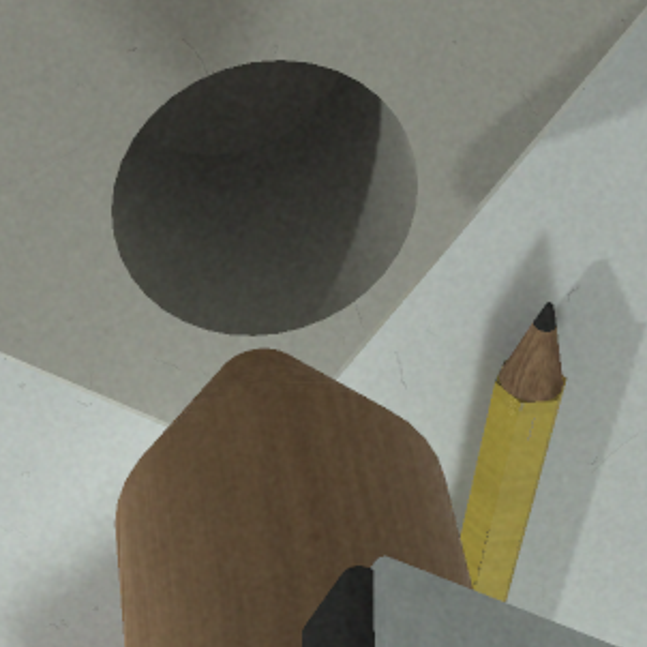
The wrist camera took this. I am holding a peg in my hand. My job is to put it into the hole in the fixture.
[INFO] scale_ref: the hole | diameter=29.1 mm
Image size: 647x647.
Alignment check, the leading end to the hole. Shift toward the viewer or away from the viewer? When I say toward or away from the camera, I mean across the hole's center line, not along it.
Toward
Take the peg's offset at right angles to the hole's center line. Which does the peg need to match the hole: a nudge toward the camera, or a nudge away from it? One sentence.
It needs a nudge toward the camera.
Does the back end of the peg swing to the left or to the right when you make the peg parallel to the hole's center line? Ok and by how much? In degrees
Right, 2°
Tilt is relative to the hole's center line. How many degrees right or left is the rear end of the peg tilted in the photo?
2° left.
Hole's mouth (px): (266, 209)
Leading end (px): (260, 385)
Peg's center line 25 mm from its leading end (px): (293, 589)
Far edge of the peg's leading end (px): (268, 419)
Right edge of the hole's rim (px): (416, 169)
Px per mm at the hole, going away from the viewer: 9.2
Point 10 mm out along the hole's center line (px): (283, 275)
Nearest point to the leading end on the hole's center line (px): (294, 321)
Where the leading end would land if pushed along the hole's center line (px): (234, 273)
